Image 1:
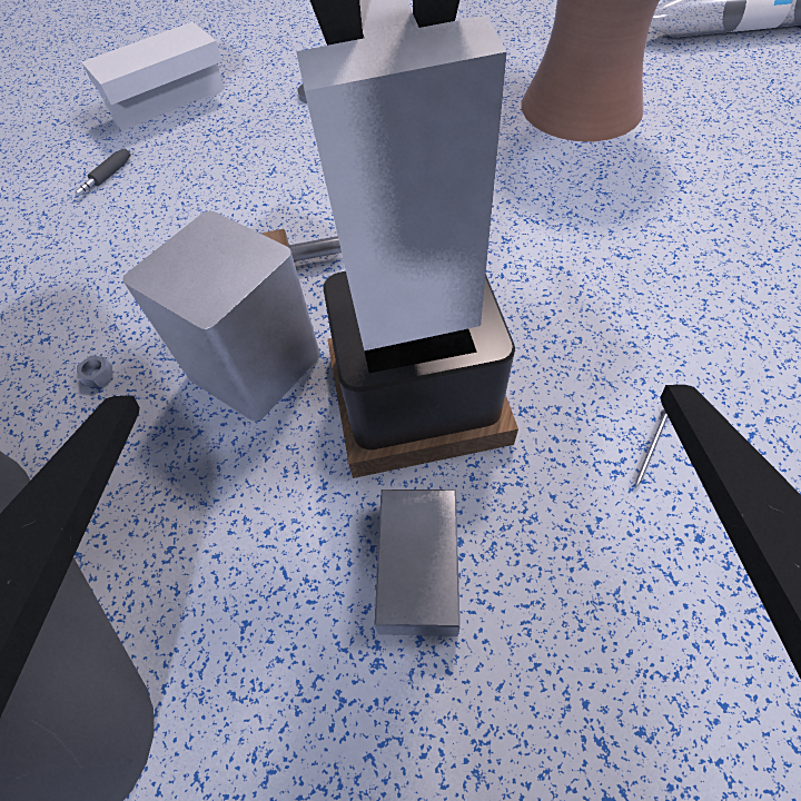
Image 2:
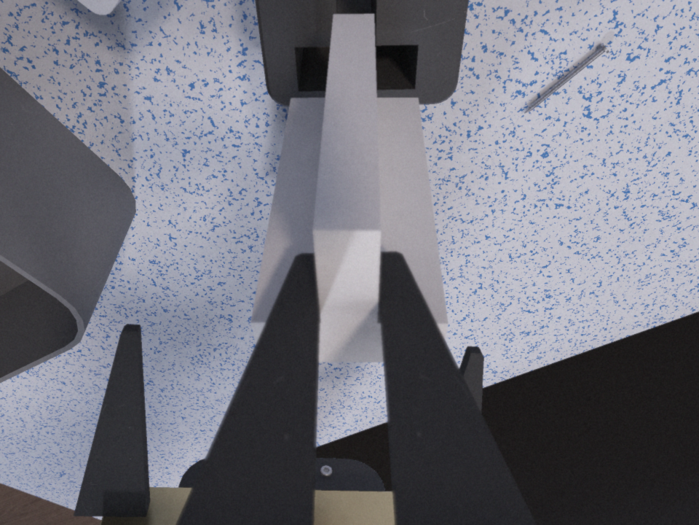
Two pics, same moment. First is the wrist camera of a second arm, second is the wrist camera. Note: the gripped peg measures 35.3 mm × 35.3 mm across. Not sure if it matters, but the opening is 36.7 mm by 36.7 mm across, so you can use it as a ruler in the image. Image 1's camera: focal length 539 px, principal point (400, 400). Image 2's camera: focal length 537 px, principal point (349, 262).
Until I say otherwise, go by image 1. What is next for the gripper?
Swing the gripped peg's back end 2.8° farther from the camera, pivoting on its tip. Move the gripped peg 5.7 mm farther from the camera. Then push it straight in.
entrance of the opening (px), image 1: (411, 321)
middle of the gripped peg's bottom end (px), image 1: (410, 293)
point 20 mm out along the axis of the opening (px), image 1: (409, 279)
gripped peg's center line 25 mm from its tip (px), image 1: (404, 232)
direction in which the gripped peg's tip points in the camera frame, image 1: [0.07, 0.49, 0.87]
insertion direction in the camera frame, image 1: [0.05, 0.53, 0.85]
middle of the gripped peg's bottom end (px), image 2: (354, 80)
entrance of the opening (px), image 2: (356, 30)
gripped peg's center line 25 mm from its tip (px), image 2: (352, 133)
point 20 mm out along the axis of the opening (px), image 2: (358, 60)
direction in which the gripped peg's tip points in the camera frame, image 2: [0.02, -0.73, 0.68]
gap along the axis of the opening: 20.0 mm
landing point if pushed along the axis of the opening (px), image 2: (352, 50)
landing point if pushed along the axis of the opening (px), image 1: (411, 334)

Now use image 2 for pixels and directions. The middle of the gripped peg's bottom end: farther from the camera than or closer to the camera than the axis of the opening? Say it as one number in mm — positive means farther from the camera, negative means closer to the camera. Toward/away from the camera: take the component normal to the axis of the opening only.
5.6

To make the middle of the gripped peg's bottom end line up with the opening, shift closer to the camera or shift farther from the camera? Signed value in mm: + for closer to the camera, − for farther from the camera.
5.6
